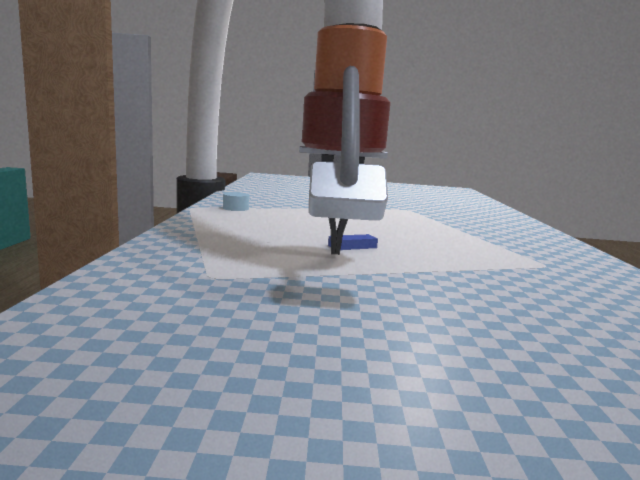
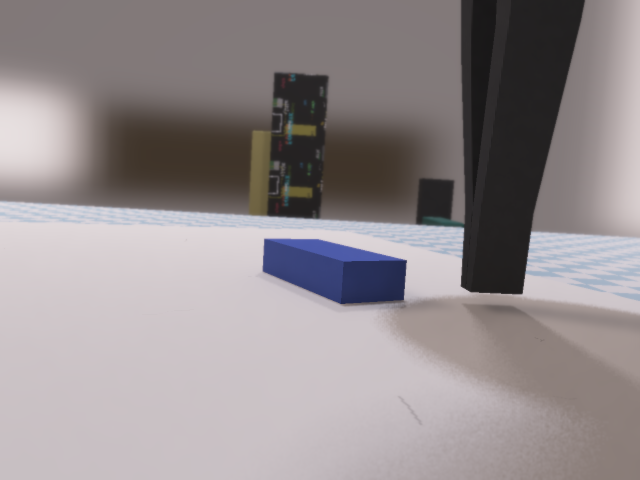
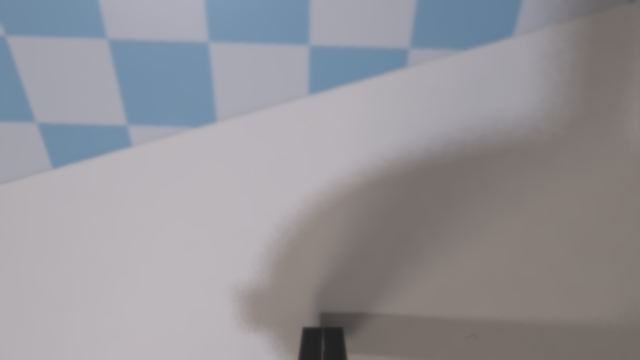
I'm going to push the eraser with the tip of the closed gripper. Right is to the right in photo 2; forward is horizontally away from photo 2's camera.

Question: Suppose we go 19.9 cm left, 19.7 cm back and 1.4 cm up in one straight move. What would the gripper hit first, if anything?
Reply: Nothing
